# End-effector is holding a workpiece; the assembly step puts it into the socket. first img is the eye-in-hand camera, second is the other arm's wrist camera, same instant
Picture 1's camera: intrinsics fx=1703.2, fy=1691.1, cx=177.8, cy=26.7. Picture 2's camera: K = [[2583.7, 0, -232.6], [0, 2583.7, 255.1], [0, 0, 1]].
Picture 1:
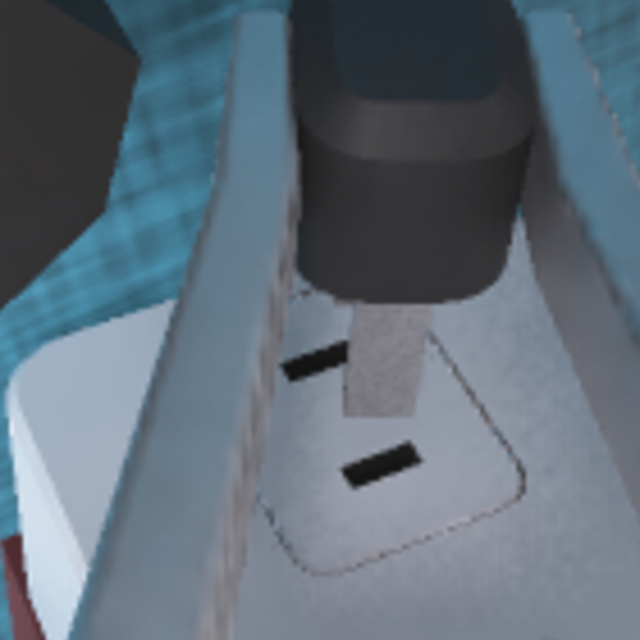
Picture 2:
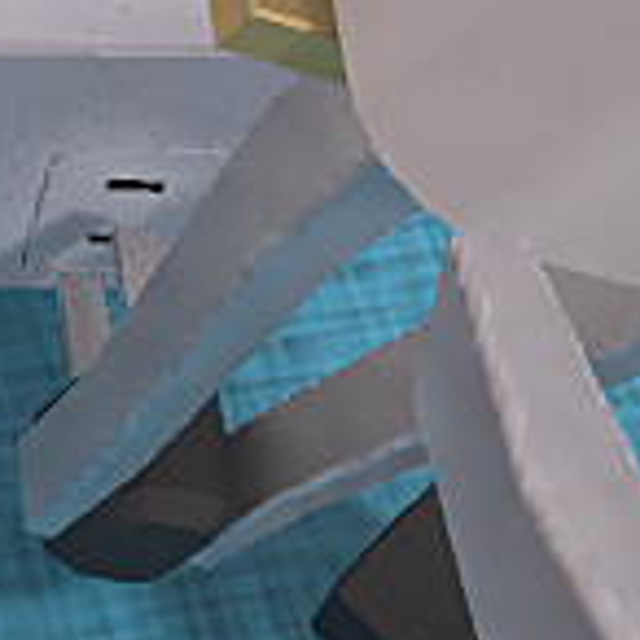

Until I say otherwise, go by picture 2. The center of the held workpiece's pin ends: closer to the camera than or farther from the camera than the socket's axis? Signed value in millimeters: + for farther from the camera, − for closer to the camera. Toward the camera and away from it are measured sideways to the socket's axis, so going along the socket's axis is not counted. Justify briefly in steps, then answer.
Picture 2: tip at (106,254), socket at (126,212)
Picture 1: tip at (371,356), socket at (349,411)
Let g be the gap along the axis, d the offset away from picture 2's camera, and s the offset to the right in picture 2
s ≈ -3.1 mm
In picture 2 it looks 4.9 mm out along the axis: 0.86 g + 0.51 d = 4.9
In picture 1 it looks 1.4 mm across the axis (right is positive): -0.73 d - 0.69 s = 1.4
Solving: g = 5.1 mm, d = 1.0 mm
So: 1.0

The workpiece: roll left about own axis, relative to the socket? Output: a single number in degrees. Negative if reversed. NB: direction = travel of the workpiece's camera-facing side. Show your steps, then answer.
Across its tip, its midline runs from (85,248) to (127,259)
Matched to the socket, that would run from (82,253) to (131,254)
So it's rolled about 23° right
So: -23

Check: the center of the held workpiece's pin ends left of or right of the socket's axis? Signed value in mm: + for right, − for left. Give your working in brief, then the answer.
Tip at (106,254), socket at (126,212)
Gap along the axis ≈ 5.1 mm
Pushed straight in, it lands at (102,219)
Its miss has a component of 24.3 px left
Scale that way ≈ 7.92 px/mm
Offset = 24.3 / 7.92 = 3.1 mm
So: -3.1
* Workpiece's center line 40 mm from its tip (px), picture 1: (411,41)
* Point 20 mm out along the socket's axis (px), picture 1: (364,274)
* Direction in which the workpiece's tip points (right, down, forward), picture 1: [0.00, 0.74, 0.67]
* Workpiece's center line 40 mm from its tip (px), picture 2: (140,542)
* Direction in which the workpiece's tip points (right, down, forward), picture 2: [-0.03, -0.86, 0.51]
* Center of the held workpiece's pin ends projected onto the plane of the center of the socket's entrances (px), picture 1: (367,389)
